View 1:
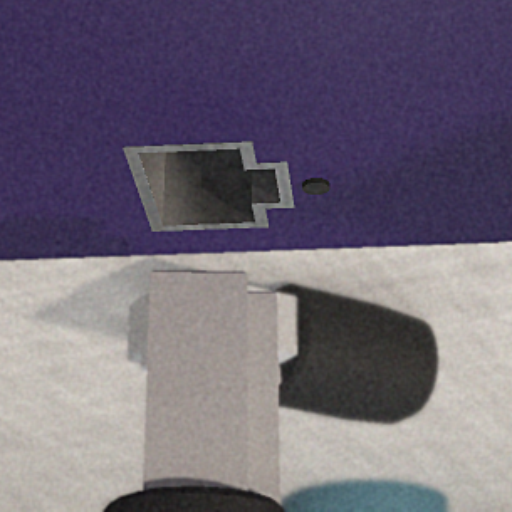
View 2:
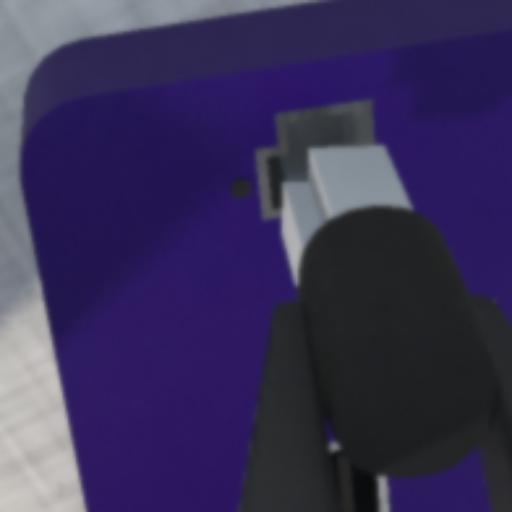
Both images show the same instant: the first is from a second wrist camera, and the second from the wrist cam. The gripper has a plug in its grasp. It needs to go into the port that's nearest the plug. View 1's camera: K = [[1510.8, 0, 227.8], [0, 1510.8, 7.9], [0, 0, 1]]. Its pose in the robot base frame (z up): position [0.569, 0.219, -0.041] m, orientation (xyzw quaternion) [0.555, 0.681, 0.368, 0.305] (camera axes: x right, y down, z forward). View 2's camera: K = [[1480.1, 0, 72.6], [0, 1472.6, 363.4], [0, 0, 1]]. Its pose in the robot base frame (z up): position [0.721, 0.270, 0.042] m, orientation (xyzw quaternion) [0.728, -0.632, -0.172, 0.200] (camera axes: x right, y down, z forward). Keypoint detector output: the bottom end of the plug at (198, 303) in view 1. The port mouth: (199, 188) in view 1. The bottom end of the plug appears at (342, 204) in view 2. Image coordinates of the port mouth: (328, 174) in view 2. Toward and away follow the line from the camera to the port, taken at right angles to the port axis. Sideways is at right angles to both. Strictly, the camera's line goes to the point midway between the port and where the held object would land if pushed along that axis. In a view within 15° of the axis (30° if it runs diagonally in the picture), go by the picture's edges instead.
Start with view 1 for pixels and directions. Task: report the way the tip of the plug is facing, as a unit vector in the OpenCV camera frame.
[0.00, -0.83, 0.56]
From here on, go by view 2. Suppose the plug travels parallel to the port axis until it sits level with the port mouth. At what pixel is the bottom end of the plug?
(328, 167)
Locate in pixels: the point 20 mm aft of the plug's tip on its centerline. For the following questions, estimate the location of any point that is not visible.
(381, 311)
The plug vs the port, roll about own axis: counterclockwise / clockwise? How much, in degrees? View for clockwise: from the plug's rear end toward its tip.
7° clockwise
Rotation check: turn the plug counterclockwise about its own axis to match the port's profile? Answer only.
Yes
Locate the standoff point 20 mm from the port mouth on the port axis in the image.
(364, 267)
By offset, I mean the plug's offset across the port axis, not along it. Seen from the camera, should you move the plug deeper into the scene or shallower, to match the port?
Deeper
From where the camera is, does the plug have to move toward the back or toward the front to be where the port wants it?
back
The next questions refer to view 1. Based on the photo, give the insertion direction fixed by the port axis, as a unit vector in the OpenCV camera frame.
[0.01, -0.84, 0.54]
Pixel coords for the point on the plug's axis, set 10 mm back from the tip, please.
(196, 441)
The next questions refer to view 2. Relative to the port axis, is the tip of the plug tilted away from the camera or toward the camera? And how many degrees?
1° toward
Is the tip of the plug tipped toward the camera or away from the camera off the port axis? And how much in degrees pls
1° toward
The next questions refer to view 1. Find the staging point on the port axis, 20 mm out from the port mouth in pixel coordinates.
(194, 459)
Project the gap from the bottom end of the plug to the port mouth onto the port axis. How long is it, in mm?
8.6 mm
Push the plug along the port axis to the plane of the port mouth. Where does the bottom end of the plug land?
(200, 193)
